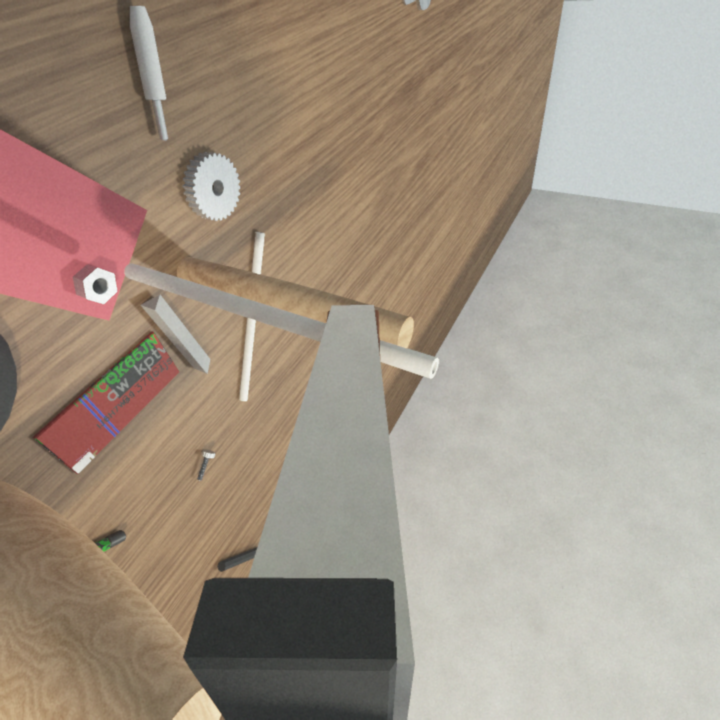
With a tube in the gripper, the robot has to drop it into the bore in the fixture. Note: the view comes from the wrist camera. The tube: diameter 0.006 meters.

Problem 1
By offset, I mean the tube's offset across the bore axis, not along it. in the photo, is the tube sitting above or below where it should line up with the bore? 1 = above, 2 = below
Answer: 1

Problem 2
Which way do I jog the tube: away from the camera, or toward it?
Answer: toward

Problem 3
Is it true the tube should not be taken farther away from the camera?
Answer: Yes

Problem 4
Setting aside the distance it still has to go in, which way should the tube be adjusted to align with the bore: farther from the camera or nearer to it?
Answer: Nearer
